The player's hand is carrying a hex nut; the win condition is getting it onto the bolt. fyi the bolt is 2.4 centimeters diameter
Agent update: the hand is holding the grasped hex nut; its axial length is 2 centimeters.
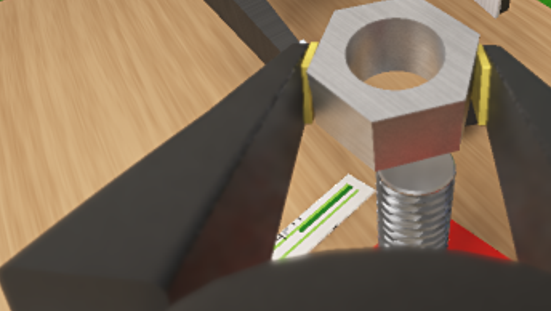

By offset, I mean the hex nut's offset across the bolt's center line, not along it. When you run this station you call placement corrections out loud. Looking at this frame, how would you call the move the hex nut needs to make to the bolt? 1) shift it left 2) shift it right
2
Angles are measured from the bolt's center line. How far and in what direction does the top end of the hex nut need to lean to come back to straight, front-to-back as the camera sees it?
11° away from the camera
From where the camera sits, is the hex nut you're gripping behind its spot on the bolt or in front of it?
Behind
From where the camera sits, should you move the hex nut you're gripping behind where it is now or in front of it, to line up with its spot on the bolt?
In front
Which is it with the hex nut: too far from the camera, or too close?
Too far from the camera, 1.3 mm.
